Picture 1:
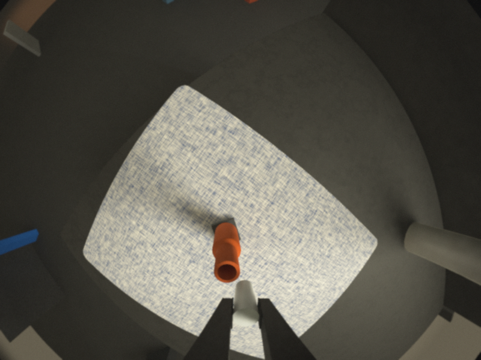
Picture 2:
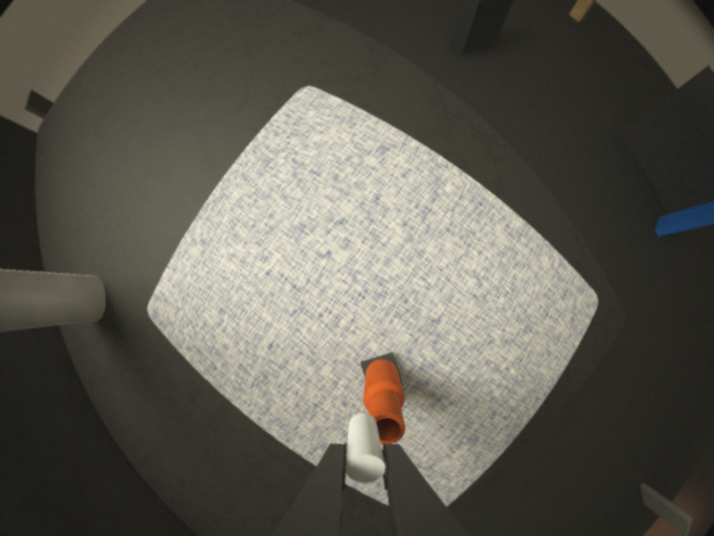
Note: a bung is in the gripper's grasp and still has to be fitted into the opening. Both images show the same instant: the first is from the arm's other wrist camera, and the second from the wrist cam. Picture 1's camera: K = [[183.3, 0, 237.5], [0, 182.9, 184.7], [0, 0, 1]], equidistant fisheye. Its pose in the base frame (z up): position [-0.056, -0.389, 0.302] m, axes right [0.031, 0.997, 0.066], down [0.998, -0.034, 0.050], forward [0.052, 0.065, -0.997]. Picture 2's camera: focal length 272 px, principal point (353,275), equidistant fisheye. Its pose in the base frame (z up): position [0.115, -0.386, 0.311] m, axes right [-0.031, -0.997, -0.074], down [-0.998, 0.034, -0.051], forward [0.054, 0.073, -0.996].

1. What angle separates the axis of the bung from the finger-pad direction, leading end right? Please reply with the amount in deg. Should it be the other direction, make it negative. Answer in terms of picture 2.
0
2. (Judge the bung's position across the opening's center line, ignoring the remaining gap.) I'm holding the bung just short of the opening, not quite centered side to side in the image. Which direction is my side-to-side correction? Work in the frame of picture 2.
Rightward.
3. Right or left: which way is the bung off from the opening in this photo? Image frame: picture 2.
It's off to the left.
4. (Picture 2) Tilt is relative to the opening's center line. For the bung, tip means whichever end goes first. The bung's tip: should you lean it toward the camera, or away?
away
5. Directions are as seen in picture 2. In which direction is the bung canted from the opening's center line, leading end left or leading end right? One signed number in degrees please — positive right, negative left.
-4
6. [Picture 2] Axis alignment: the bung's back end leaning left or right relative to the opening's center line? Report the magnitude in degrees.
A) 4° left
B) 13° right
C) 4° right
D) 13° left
C
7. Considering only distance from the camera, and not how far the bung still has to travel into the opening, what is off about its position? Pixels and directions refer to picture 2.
It is too close to the camera
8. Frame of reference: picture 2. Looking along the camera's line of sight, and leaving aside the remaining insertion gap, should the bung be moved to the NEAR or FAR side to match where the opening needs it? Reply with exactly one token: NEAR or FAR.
FAR
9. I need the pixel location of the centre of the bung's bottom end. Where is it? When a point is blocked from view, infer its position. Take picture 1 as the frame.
(244,287)
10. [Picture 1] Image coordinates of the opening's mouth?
(227,272)
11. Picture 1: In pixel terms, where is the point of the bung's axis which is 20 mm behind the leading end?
(245,300)
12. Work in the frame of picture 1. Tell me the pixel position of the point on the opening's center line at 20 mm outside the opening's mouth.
(227,284)
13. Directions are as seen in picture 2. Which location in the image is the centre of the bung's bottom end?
(362,424)
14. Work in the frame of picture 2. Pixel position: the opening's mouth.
(386,429)
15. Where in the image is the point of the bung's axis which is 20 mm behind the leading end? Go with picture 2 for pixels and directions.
(363,443)
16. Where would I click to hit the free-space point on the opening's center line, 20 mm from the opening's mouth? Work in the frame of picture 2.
(387,446)
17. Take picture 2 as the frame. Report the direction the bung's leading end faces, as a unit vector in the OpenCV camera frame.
[0.00, 0.00, 1.00]
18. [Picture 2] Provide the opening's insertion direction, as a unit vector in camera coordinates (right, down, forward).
[0.07, 0.05, 1.00]
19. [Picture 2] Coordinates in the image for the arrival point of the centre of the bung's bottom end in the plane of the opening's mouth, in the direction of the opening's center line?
(363,416)
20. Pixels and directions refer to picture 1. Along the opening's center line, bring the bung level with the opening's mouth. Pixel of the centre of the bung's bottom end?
(243,280)
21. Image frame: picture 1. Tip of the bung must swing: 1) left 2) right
1
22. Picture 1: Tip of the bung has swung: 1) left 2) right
2
